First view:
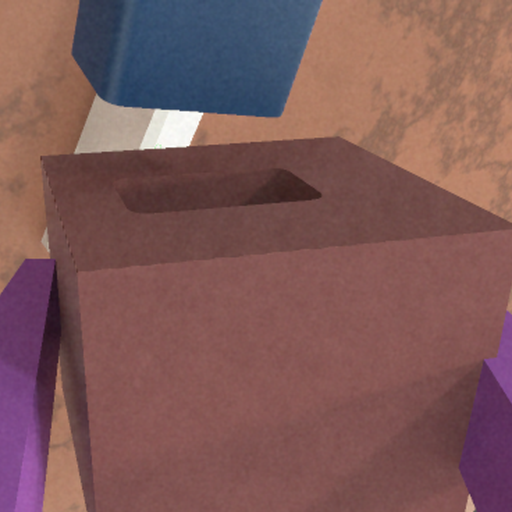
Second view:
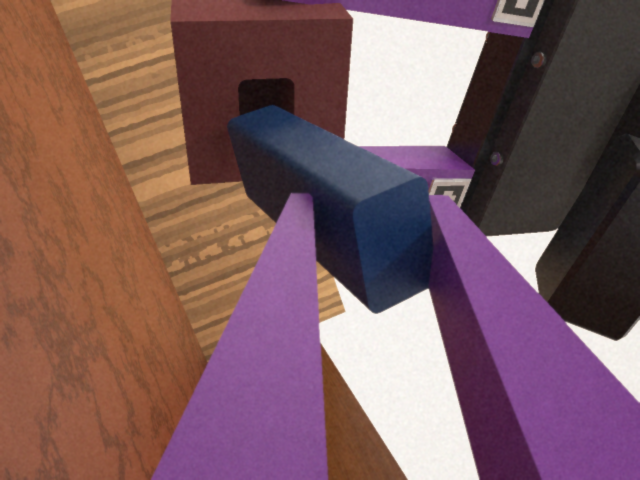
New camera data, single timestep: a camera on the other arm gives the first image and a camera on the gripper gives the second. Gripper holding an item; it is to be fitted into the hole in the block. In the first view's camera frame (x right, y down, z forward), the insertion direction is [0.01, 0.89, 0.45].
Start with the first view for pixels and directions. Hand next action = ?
Tilt the item's back end 15° left and 12° farther from the camera, pivoting on its tip. Roll it 10° clockwise, as seen from its back end. Move the item 4.0 mm right and 1.6 mm closer to the camera. Then slide it straight in.
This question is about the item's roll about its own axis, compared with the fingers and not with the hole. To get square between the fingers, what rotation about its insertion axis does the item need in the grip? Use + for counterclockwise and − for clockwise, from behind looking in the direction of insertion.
-14°
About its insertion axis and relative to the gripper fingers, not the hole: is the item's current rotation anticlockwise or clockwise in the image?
anticlockwise
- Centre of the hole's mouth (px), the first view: (214, 188)
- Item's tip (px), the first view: (177, 83)
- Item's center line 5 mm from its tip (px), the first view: (189, 36)
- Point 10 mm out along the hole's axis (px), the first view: (215, 95)
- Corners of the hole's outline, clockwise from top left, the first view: (109, 179), (283, 166), (329, 198), (131, 215)
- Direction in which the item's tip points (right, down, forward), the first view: [-0.25, 0.75, 0.62]
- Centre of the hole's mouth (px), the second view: (267, 119)
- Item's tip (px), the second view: (262, 153)
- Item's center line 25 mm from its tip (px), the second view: (307, 185)
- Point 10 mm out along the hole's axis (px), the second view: (272, 137)
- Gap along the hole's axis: 11.1 mm
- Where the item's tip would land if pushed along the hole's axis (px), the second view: (257, 132)
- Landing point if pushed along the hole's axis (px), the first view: (179, 184)
